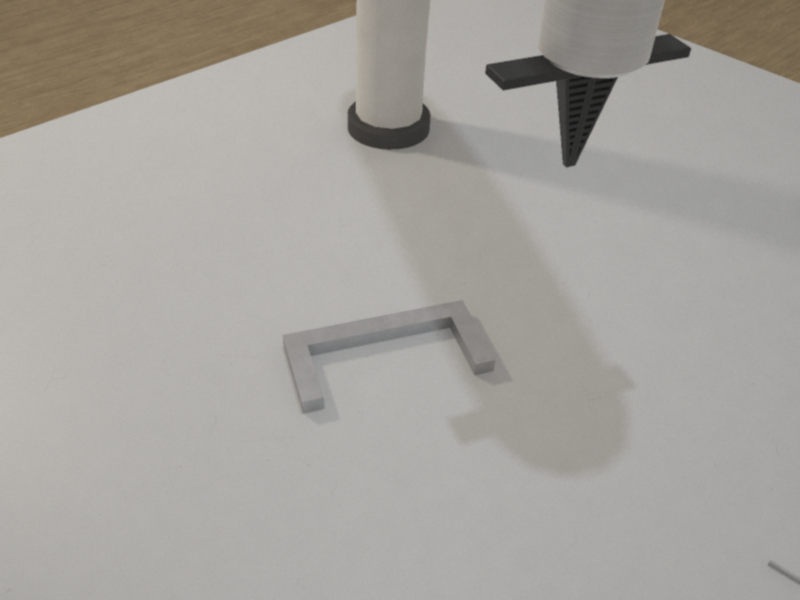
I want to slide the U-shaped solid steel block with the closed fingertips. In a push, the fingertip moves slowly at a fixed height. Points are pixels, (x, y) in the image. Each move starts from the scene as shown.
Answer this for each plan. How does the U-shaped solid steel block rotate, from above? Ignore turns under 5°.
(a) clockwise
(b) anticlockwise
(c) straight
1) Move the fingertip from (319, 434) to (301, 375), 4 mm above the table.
a
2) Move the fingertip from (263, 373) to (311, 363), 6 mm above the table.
c
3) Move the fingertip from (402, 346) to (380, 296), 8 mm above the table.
b
